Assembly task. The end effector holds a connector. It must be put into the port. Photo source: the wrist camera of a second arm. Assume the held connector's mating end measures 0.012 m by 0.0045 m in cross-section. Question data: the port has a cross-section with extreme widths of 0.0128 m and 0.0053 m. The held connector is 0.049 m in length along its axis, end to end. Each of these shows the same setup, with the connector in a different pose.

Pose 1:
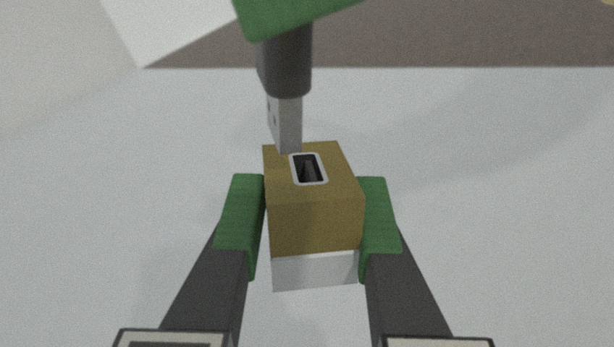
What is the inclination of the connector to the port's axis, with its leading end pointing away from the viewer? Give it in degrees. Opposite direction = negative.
8.9

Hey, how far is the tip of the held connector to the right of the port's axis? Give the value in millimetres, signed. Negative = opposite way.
-4.7
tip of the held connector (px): (283, 137)
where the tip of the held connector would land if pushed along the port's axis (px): (285, 174)

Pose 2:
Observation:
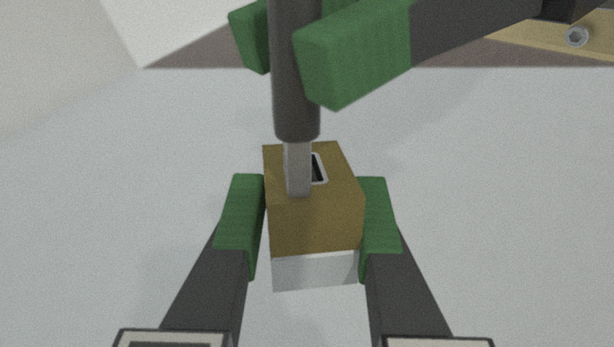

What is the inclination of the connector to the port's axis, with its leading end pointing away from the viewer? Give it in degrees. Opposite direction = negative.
0.0

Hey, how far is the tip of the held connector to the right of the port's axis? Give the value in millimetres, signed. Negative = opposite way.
-2.3
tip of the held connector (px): (296, 182)
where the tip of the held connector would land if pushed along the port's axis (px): (296, 183)

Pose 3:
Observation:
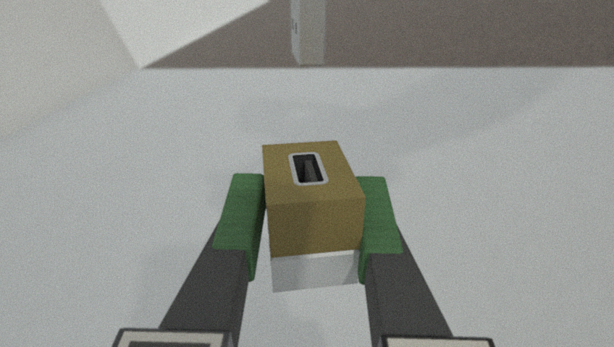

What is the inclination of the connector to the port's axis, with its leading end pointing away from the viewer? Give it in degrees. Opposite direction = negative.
0.0

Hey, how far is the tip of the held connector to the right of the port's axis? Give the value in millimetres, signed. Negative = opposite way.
0.0
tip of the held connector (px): (306, 58)
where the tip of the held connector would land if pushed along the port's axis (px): (307, 167)

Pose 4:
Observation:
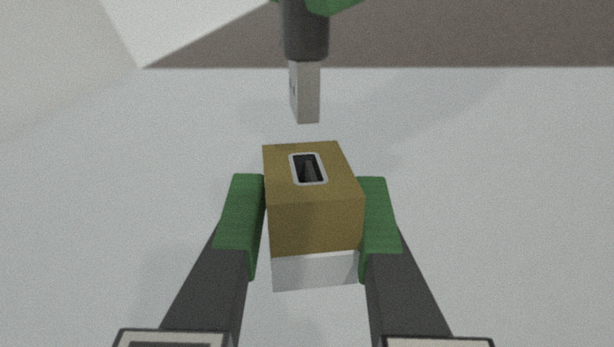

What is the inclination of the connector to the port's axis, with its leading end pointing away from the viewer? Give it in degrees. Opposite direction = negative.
0.0

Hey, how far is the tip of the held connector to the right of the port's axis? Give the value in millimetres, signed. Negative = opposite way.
-0.7
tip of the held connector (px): (303, 113)
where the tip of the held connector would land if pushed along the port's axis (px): (304, 164)

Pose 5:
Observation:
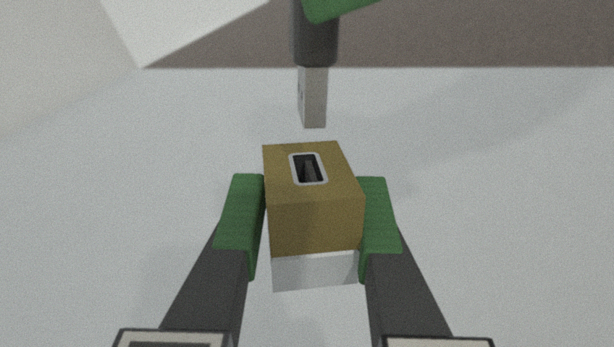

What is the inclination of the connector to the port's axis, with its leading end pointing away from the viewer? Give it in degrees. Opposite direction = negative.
-0.4

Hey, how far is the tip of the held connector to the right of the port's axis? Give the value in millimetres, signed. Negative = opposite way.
0.7
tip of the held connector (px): (310, 117)
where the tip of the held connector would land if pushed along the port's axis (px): (310, 163)

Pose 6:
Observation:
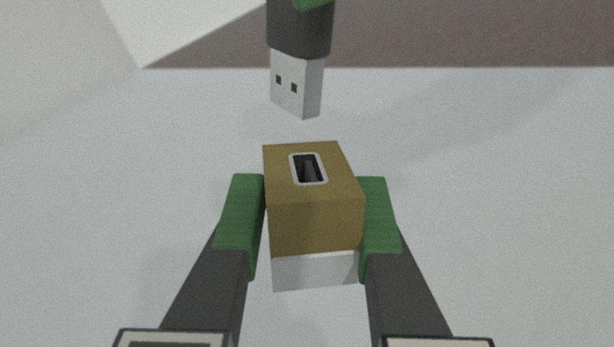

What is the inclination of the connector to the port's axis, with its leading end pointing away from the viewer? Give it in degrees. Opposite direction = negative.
2.4

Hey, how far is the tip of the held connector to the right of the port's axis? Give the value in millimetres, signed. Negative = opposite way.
-2.7
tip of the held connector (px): (293, 108)
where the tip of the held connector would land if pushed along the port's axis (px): (294, 160)

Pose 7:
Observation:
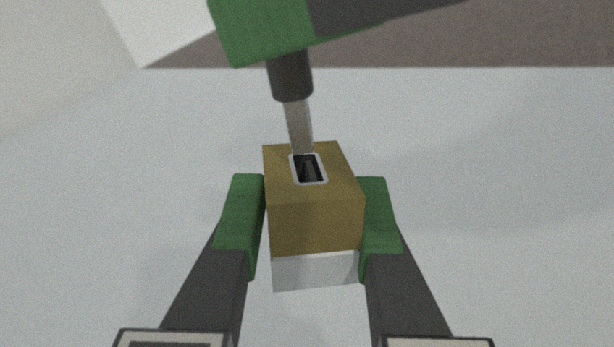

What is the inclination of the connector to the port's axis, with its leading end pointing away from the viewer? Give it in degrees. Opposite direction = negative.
3.3

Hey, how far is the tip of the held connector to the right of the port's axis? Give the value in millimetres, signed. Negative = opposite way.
-0.9
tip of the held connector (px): (303, 140)
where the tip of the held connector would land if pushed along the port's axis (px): (303, 160)

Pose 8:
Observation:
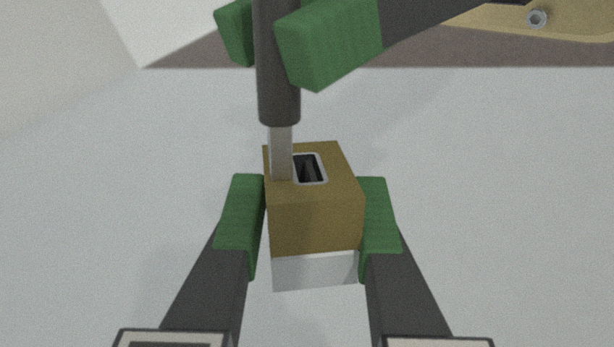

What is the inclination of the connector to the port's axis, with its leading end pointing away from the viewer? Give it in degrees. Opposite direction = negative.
-1.2

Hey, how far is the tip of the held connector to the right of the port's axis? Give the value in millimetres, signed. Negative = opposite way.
-5.9
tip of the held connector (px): (279, 167)
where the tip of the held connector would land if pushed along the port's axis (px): (279, 168)
